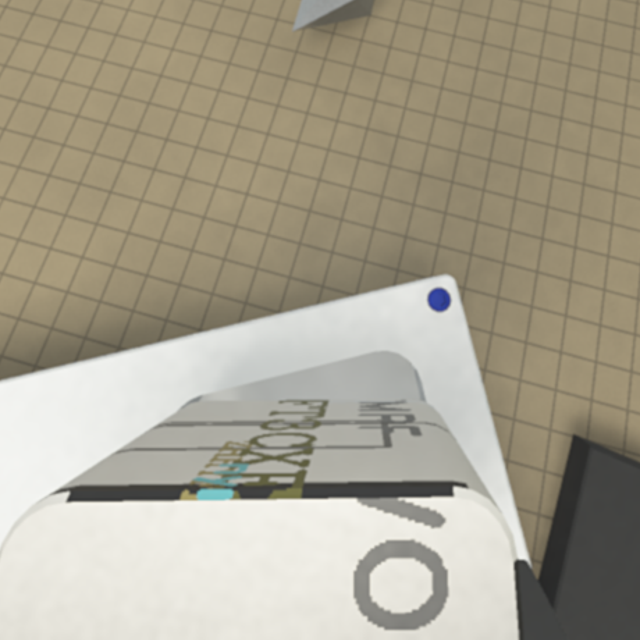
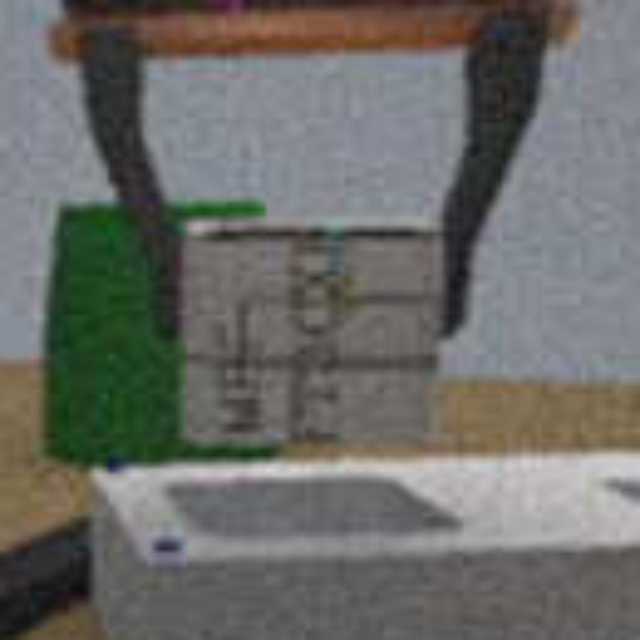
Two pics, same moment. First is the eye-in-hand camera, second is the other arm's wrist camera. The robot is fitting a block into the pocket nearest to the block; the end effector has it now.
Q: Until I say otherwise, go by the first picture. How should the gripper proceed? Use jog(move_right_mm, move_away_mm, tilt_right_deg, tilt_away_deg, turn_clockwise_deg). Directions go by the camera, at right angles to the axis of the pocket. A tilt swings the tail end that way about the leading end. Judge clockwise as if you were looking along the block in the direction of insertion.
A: jog(0.0, -0.2, 0, 0, -13)
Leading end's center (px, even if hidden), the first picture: (302, 566)
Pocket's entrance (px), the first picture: (313, 519)
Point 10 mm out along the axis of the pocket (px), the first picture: (308, 541)
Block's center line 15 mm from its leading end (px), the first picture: (291, 617)
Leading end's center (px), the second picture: (303, 424)
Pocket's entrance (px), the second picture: (302, 504)
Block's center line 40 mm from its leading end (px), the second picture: (305, 255)
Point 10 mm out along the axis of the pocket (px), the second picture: (303, 462)
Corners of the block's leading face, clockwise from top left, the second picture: (192, 406), (408, 407), (438, 447), (185, 444)
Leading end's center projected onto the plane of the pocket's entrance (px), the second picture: (303, 503)
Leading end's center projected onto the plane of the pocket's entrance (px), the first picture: (313, 520)

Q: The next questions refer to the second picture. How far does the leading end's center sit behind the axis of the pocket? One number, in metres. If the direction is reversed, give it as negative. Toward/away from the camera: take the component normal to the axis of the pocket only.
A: 0.0002
